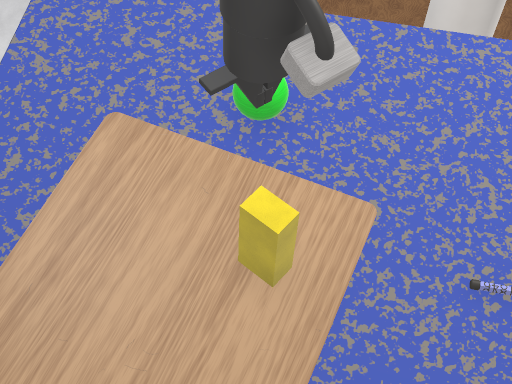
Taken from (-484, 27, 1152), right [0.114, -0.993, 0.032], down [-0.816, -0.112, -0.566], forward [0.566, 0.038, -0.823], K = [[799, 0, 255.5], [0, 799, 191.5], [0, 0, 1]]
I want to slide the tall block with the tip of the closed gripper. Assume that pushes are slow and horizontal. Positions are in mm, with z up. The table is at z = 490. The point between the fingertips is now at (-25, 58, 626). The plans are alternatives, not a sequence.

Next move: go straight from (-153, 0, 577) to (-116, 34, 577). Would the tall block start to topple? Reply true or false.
true

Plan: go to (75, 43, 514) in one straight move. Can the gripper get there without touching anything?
No

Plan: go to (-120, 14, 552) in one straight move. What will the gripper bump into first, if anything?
The tall block
